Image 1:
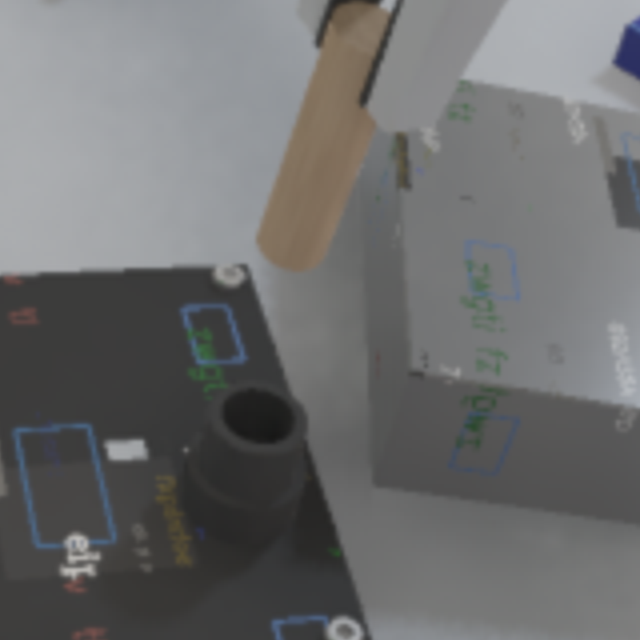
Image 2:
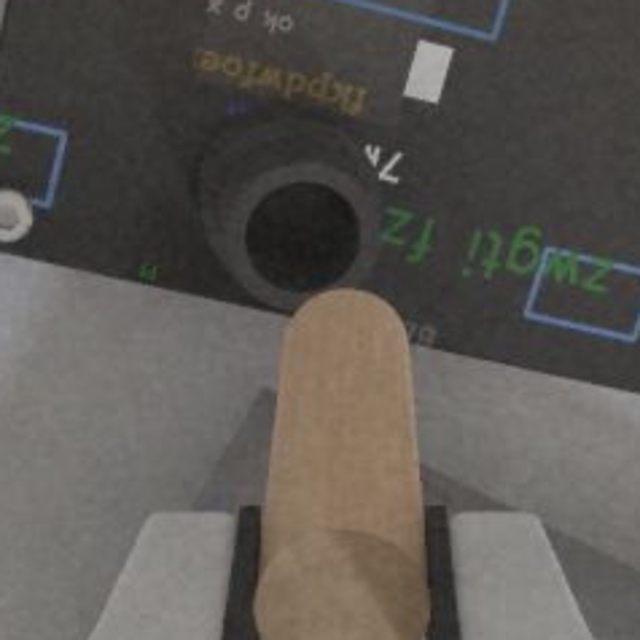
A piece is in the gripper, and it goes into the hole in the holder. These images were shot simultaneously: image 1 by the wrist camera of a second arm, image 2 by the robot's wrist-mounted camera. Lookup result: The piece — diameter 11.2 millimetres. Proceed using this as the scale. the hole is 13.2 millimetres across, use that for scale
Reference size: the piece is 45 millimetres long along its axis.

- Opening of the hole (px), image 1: (258, 416)
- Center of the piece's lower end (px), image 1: (290, 244)
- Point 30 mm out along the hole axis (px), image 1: (289, 290)
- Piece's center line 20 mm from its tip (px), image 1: (323, 155)
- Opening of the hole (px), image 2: (303, 237)
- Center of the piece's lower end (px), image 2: (346, 347)
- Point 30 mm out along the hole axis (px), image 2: (333, 328)
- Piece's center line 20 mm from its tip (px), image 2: (344, 441)
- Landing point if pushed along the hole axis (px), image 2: (302, 221)
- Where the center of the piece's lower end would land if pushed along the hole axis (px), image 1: (249, 419)

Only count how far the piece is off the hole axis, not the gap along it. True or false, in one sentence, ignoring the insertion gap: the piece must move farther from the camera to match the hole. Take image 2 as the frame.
True, it must move farther from the camera.

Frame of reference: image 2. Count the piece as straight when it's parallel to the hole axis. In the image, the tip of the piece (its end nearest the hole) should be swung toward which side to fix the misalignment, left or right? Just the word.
left

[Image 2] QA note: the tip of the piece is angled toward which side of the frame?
Right

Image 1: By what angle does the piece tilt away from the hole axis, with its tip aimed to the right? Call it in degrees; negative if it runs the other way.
-5

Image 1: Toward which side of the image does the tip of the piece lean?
Left
